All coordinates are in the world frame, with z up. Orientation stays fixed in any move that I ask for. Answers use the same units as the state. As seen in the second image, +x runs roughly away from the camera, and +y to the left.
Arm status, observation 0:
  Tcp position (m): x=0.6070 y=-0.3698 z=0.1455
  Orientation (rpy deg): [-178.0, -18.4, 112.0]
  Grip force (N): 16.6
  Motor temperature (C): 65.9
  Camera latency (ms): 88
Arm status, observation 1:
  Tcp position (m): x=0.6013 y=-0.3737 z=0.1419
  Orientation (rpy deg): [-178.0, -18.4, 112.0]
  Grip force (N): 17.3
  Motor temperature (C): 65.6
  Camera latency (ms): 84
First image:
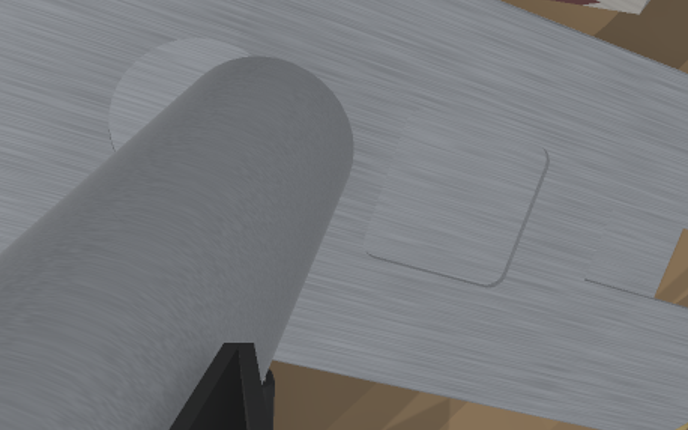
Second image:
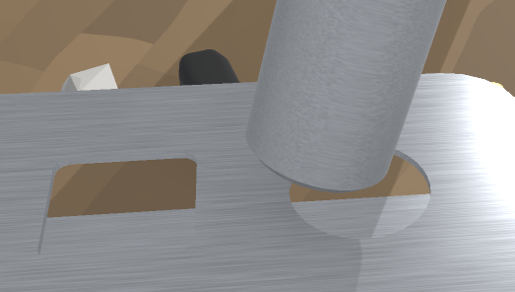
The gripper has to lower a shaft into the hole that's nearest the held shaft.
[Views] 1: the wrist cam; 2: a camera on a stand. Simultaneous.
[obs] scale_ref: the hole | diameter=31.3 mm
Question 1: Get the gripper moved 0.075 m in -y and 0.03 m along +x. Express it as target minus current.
x=0.0300 y=-0.0750 z=0.0000
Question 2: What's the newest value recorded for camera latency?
84 ms
